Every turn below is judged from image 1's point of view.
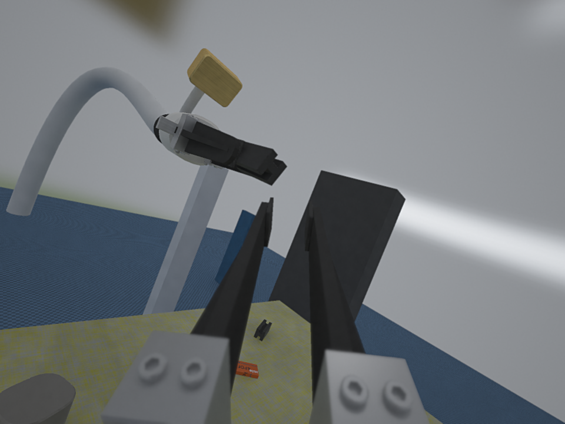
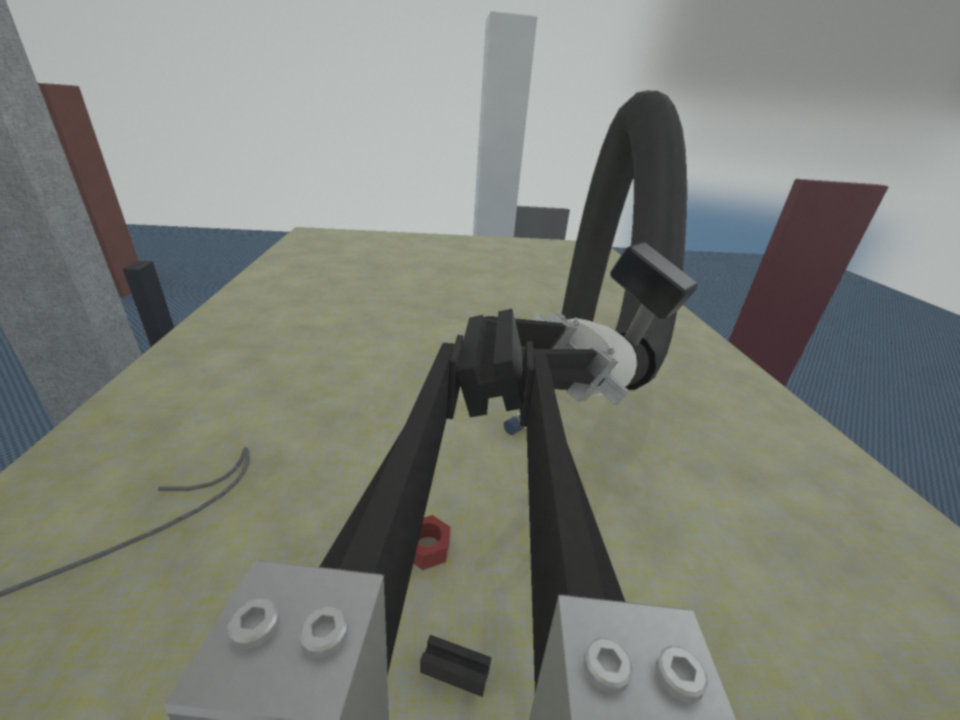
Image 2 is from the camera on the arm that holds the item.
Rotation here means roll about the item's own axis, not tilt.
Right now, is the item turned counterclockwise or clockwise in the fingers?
clockwise
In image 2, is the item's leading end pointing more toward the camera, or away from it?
away
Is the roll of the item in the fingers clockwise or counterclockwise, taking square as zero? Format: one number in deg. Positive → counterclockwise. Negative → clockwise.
-18
